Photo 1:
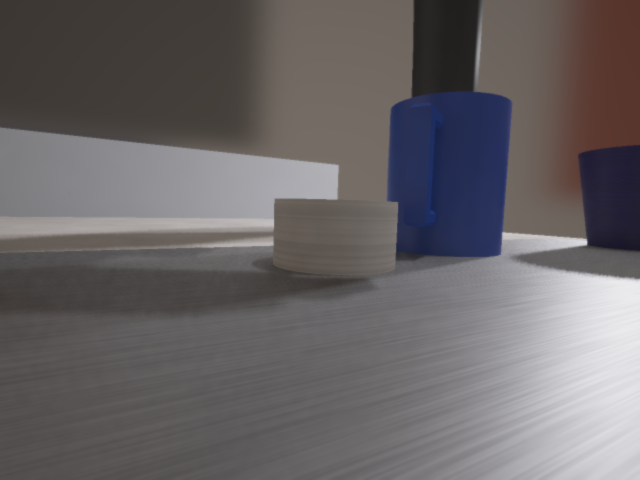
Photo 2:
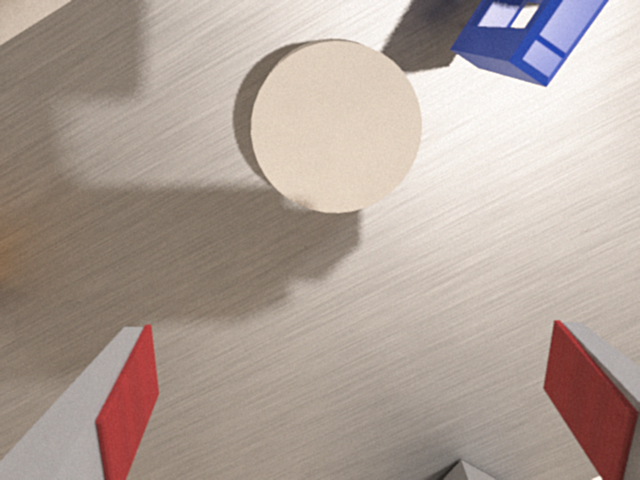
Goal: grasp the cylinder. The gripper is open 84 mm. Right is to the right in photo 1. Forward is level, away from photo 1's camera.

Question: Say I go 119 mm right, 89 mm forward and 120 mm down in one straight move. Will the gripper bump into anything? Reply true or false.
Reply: true
